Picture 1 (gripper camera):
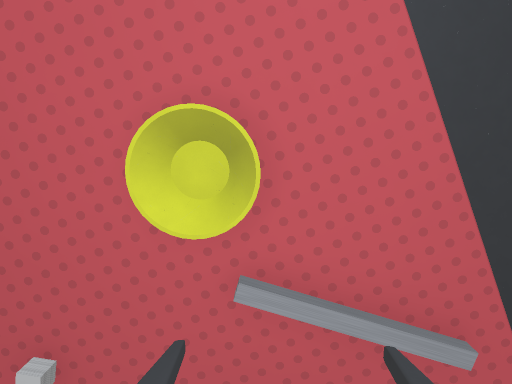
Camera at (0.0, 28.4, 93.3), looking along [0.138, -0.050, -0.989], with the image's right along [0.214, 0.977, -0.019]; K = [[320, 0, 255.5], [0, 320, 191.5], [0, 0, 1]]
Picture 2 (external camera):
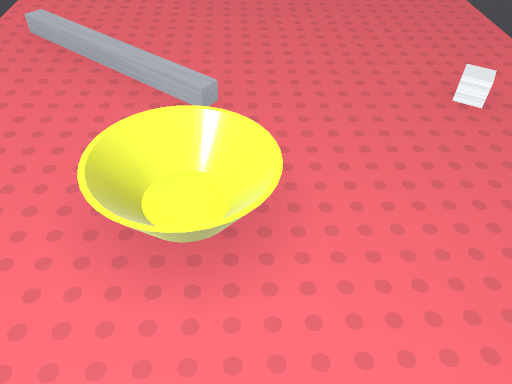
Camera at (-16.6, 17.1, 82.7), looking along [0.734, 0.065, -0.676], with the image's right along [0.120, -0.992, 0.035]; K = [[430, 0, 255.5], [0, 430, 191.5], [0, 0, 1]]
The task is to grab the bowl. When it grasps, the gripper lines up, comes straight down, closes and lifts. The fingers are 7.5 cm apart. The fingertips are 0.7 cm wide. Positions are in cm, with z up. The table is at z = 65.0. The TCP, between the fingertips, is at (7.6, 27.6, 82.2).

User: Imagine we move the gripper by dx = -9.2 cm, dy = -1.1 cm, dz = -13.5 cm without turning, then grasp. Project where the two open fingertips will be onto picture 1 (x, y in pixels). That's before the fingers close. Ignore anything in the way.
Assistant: (183, 130) and (282, 132)

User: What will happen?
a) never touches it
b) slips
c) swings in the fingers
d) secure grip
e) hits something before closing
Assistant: a
